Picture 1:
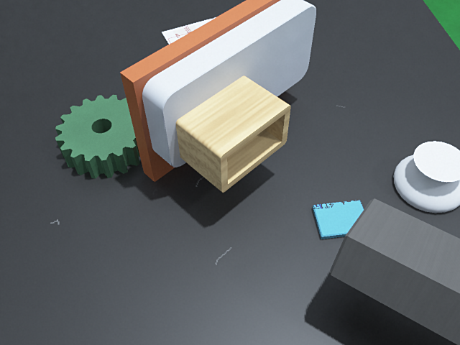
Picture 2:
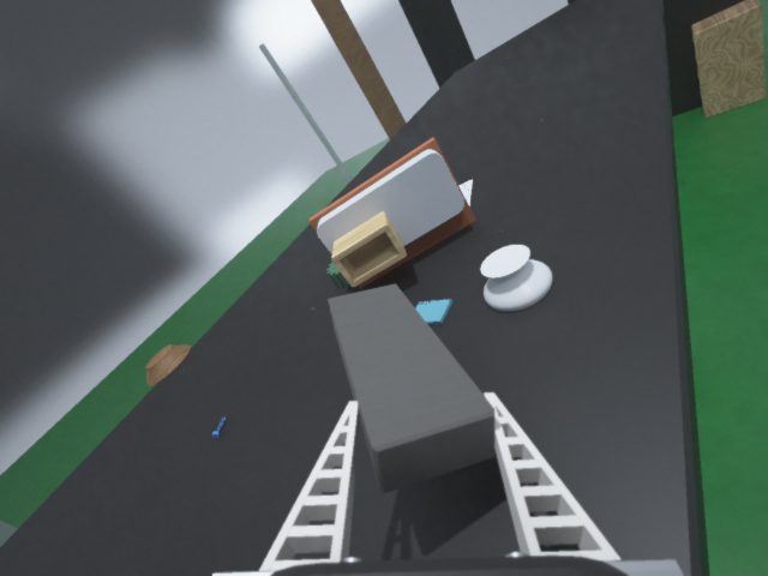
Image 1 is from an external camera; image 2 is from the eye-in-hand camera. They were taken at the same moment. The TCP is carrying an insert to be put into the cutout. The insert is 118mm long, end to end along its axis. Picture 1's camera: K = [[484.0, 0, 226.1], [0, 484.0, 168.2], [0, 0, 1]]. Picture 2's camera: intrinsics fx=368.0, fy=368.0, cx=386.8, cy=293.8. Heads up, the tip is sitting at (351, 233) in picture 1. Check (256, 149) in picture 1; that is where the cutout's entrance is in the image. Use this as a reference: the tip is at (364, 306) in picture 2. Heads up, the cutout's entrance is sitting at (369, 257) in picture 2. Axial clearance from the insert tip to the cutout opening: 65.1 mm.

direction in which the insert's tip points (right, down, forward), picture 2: [-0.26, -0.38, 0.89]
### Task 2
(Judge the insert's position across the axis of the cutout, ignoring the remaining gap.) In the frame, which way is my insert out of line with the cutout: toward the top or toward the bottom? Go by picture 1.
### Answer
bottom
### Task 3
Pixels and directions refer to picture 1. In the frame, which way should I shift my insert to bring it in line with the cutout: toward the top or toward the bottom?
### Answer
top
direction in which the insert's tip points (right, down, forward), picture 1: [-0.83, -0.42, 0.36]
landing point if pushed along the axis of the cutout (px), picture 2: (362, 261)
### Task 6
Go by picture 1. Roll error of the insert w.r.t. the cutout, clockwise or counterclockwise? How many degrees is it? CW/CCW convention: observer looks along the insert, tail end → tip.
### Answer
clockwise, 26°
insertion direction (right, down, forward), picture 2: [-0.08, -0.49, 0.87]
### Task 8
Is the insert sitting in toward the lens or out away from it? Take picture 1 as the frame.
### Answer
in
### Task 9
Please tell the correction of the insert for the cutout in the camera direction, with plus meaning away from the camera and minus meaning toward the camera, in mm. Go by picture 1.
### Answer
+3.5 mm
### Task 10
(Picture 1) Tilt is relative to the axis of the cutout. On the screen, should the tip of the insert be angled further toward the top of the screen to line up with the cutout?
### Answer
Yes
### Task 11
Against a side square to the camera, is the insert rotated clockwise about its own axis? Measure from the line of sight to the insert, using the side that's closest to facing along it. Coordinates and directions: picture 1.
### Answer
no
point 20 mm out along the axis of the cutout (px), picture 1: (285, 170)
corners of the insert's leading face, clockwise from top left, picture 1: (370, 200), (356, 231), (330, 270), (345, 235)
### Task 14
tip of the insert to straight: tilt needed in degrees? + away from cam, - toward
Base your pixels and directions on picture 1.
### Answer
+7°
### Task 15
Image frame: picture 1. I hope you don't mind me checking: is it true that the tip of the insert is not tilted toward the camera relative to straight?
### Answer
No
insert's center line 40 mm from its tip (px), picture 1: (439, 277)
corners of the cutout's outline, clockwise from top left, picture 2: (338, 260), (385, 231), (400, 254), (354, 281)
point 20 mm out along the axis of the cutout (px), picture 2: (370, 268)
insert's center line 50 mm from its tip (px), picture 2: (385, 347)
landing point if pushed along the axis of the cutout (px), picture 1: (247, 155)
